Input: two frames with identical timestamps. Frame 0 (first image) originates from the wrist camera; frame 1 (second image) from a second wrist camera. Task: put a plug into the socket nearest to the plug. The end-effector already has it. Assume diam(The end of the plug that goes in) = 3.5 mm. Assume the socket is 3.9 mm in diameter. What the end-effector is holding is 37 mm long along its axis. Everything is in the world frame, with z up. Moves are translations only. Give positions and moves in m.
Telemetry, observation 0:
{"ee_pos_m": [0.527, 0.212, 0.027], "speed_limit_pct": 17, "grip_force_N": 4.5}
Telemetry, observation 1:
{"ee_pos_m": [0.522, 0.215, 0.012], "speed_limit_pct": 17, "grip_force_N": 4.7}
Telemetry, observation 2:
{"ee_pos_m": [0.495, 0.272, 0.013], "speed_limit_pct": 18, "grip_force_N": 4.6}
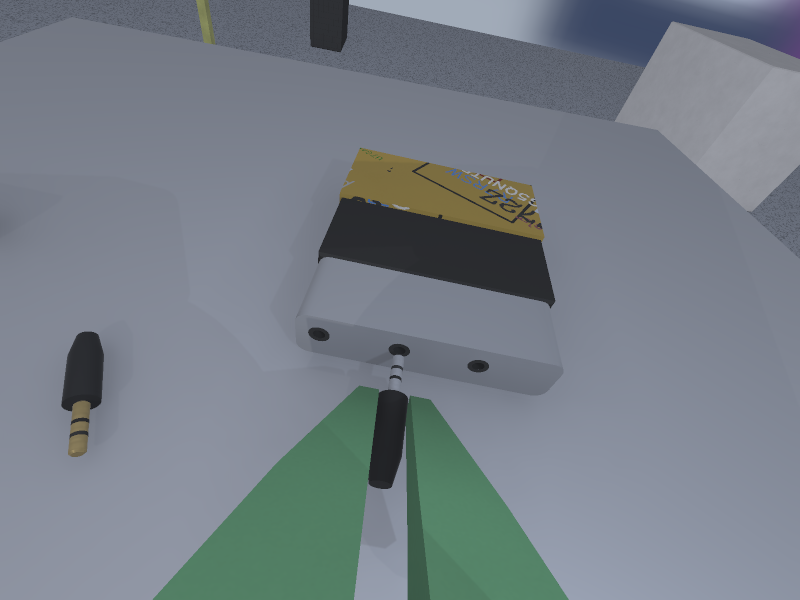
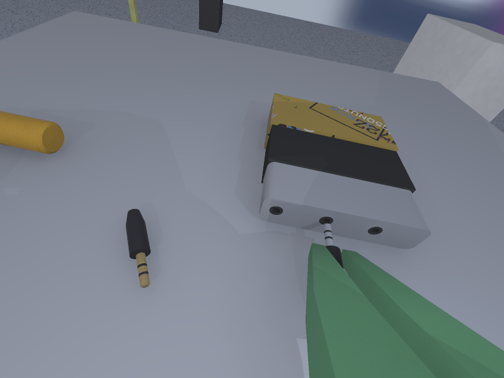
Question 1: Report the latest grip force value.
4.6 N

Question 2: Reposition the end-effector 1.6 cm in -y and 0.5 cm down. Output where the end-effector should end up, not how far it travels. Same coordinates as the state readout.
[0.495, 0.256, 0.008]

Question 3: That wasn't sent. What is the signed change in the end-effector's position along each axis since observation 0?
[-0.032, 0.060, -0.014]

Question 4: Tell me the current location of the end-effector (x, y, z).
[0.495, 0.272, 0.013]
